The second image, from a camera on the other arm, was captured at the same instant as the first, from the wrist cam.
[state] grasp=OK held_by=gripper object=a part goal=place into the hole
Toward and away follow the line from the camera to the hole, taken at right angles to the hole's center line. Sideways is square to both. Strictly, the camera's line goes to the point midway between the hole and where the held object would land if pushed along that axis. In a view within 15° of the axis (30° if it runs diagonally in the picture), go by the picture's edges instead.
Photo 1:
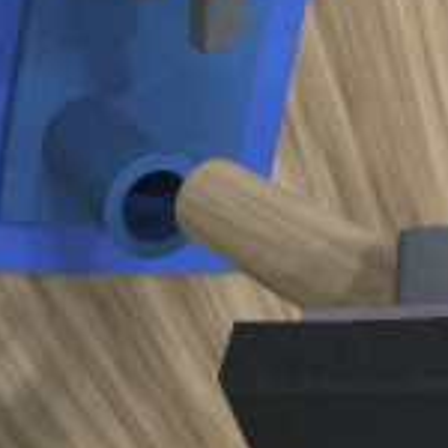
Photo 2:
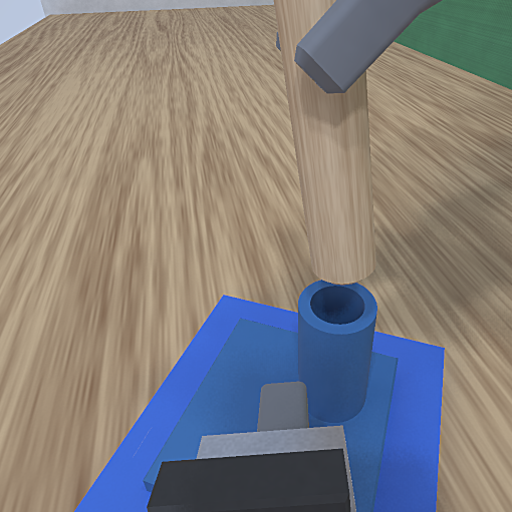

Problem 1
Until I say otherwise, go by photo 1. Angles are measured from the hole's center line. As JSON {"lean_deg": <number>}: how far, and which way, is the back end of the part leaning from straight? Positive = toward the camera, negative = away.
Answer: {"lean_deg": -7}
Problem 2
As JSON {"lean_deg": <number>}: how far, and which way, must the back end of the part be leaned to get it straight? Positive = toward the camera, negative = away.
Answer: {"lean_deg": 7}
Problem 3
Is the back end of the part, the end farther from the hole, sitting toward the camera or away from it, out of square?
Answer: Away from it
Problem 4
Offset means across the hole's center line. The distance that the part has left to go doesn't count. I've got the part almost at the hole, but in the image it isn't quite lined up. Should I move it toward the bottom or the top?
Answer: bottom
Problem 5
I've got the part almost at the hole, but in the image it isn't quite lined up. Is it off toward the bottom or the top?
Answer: top
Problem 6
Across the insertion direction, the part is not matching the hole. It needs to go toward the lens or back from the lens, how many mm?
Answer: Back from the lens, 8.4 mm.
